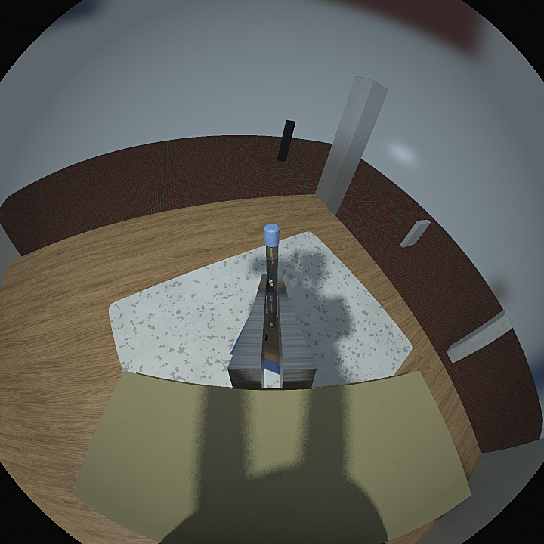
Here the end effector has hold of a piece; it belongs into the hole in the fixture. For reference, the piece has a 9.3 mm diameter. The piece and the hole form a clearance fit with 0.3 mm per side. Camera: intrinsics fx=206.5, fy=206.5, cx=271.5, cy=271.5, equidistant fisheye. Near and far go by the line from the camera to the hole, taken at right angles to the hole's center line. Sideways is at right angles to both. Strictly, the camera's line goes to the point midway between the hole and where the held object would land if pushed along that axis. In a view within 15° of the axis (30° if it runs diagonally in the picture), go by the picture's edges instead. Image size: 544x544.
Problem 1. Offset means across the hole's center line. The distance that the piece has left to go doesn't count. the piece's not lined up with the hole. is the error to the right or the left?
to the right
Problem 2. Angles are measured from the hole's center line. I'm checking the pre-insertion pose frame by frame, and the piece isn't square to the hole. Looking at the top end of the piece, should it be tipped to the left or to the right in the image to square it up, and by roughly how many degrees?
To the right, about 11.5°
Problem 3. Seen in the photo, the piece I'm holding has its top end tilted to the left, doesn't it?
Yes
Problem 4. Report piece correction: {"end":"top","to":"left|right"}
{"end":"top","to":"right"}
